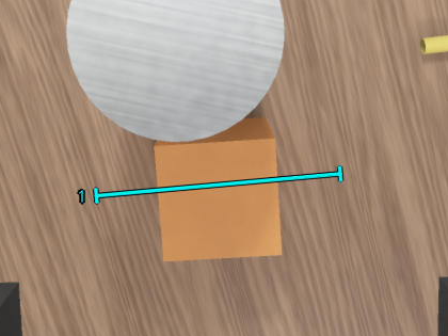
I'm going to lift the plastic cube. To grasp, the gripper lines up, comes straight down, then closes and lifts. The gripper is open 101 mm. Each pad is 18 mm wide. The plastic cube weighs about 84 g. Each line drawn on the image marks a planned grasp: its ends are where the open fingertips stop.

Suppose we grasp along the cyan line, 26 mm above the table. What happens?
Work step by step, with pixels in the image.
Open fingertips: (96, 195) and (340, 173)
Way in: clear.
The fingers overlap it by 20 mm from their tips.
Width at the pads: 45 mm
Once gripped, the pads press on it head-on.
Weight: about 84 g
Center of mass: (218, 183), 1 mm horizontally from the middle of where it's gripped
The pads can hold that.
Answer: It's held firmly, and lifts cleanly.
